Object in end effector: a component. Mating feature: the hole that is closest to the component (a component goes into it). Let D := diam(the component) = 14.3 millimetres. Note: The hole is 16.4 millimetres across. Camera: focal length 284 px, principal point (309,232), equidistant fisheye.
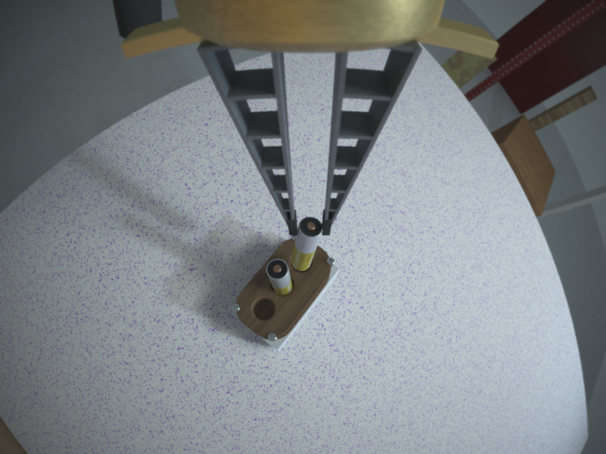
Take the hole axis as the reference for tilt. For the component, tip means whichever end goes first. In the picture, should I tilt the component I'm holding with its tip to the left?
No

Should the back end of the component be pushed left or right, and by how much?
Left, 8°

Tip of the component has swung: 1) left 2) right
1

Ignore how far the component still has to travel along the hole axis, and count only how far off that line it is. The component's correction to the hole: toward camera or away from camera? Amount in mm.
Away from camera, 4.9 mm.

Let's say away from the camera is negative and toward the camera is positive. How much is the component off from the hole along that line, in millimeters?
+4.9 mm

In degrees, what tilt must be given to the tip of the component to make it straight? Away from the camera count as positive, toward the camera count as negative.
+3°
